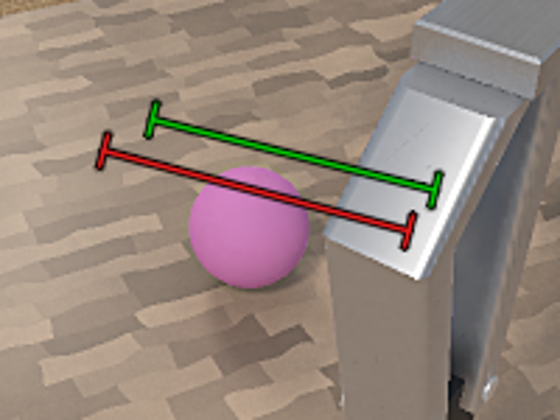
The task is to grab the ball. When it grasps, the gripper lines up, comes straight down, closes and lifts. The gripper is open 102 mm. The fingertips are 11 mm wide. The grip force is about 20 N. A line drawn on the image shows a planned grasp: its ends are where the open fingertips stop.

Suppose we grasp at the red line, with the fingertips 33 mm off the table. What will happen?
It slips out of the fingers as they lift.
